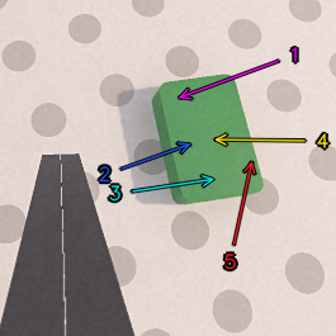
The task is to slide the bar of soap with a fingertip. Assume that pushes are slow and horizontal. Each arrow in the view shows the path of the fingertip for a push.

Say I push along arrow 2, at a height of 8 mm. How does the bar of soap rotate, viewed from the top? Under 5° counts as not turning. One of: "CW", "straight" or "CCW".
straight
